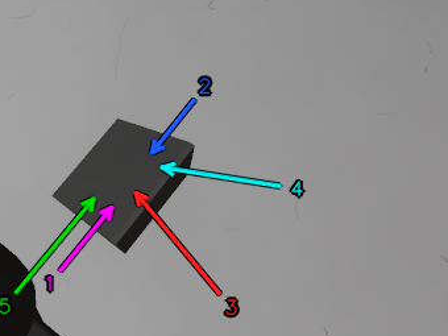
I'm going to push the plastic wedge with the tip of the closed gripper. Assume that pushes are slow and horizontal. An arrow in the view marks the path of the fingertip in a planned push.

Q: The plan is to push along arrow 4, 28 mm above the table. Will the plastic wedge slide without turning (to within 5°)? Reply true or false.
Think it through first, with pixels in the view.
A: The push goes from [279, 185] to [162, 167].
In the view, it goes mostly left.
The center of mass is at [129, 185]. Projected to the push's height, it's at [127, 177].
The push's line passes above the center of mass.
Pushing left, above the center of mass, turns it counterclockwise.
Answer: false
